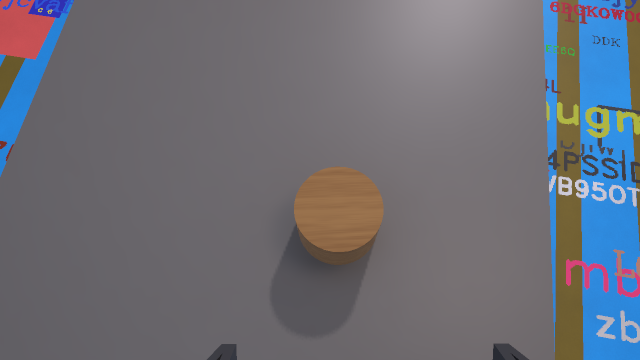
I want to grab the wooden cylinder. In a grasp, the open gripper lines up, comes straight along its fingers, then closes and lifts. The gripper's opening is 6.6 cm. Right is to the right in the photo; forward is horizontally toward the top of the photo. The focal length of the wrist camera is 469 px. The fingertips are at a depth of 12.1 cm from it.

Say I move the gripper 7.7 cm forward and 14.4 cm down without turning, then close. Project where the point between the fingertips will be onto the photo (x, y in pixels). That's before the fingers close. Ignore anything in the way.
[344, 221]

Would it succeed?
Yes
